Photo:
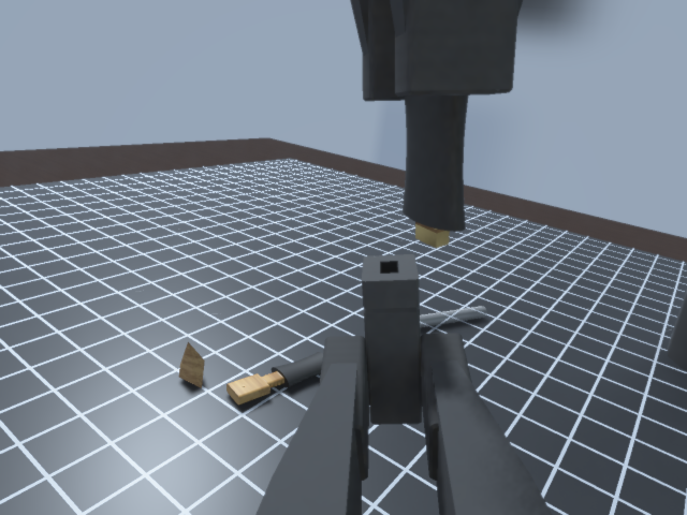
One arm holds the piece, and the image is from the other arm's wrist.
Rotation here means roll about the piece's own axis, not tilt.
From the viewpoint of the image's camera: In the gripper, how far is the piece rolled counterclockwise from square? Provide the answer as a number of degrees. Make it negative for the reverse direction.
21
